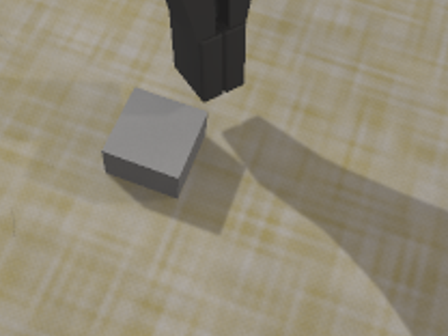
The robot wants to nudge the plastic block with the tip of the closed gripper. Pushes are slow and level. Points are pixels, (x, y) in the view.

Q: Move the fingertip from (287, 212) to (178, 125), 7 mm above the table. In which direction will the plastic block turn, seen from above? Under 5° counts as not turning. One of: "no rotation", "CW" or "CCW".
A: CCW
